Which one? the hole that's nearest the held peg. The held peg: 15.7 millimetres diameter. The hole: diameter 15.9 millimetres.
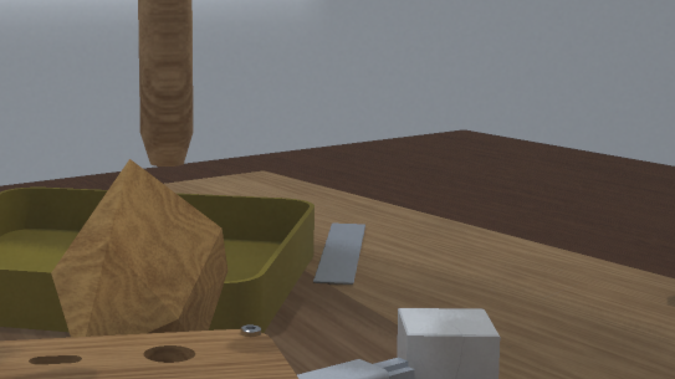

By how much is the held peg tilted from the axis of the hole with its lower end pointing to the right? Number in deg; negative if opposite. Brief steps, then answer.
Lower end at (167, 163)
30 mm back along its center line: (165, 62)
If it were straight, that would be at (165, 62)
The difference has a component of 0.1 px to the right
At about 3.44 px/mm, that's 0.1 / 3.44 = 0.0 mm
Its back end leans asin(0.0 / 30) = 0° that way
Answer: 0
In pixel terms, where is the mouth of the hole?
(169, 353)
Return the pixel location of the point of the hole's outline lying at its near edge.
(169, 362)
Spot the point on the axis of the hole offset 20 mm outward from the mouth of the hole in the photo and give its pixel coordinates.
(168, 290)
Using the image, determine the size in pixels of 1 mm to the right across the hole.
3.3
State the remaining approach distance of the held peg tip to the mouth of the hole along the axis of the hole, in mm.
58.8 mm
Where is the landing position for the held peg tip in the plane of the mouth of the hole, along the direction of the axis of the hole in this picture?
(169, 353)
